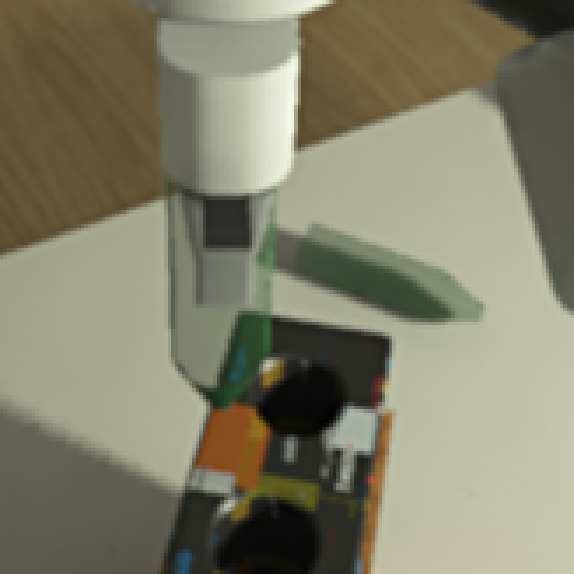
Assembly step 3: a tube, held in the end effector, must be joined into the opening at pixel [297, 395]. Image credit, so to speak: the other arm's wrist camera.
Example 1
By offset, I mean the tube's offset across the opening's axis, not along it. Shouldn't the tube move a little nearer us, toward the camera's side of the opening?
No
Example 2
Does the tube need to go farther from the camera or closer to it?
Farther from the camera, by 4.6 mm.
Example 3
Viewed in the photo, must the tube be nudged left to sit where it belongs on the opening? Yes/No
No
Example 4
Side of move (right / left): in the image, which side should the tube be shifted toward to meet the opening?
Right
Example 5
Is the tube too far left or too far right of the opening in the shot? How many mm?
Left, 22.2 mm
